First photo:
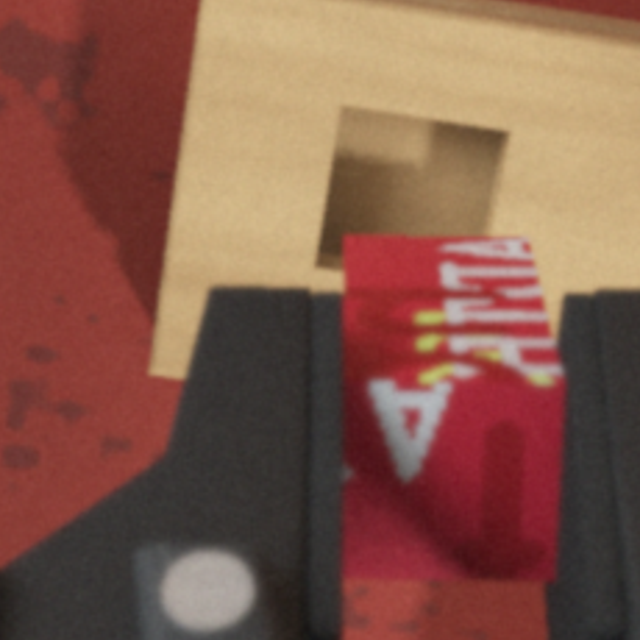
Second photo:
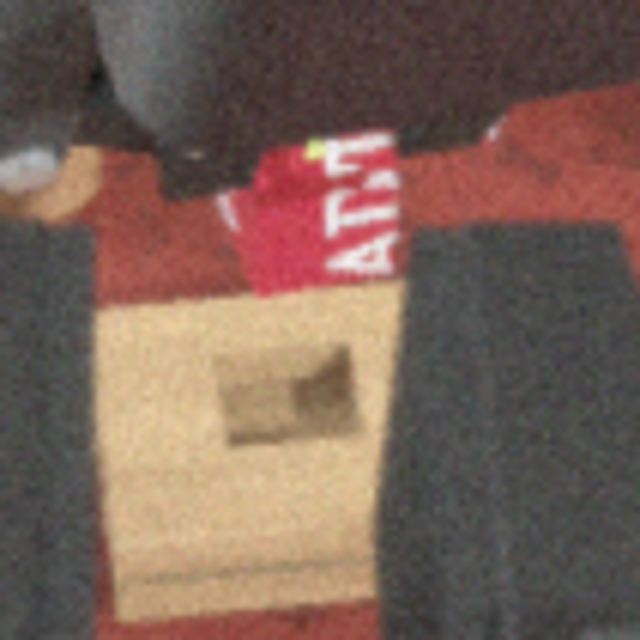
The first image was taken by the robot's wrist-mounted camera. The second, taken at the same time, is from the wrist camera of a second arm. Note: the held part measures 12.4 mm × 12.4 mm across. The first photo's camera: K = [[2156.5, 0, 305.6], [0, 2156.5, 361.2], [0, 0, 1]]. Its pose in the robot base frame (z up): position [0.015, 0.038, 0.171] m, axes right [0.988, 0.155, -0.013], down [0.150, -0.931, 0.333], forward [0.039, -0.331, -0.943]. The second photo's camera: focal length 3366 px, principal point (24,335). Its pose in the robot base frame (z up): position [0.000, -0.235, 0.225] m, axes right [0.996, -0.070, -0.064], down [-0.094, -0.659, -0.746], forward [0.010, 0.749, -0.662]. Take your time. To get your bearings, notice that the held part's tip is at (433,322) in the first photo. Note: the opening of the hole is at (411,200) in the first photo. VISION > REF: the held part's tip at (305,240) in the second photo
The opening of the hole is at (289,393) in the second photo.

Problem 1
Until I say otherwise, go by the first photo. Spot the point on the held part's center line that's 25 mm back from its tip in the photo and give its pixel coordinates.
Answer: (449,473)
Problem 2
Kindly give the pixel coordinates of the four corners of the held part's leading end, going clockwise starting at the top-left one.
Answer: (344,235), (528,237), (520,407), (342,405)
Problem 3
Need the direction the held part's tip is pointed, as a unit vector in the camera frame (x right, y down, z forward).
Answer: [0.02, -0.37, 0.93]
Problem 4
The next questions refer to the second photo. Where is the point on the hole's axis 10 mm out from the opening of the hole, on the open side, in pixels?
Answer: (287,313)
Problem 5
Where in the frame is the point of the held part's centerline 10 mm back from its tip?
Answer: (305,154)
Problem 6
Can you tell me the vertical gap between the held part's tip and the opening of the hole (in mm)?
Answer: 21 mm
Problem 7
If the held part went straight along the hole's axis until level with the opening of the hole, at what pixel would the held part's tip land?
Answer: (307,412)
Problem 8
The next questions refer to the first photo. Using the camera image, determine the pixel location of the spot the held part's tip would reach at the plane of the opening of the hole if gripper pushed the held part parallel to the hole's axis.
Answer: (422,237)
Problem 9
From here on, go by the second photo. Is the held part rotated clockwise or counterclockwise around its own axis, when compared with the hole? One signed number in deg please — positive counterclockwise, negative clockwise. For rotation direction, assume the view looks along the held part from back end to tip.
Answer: +9
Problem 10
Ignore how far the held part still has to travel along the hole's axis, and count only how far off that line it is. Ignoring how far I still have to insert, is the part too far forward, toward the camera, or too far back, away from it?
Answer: It's too far forward.
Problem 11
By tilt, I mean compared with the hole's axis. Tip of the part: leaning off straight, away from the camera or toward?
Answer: Away
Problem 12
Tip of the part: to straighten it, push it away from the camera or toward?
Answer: Toward
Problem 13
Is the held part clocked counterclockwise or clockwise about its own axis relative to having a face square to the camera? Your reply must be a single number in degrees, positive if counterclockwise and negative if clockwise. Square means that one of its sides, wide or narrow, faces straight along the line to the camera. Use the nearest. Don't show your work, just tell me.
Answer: +16
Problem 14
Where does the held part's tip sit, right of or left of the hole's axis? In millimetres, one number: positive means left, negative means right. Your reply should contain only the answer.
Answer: -2
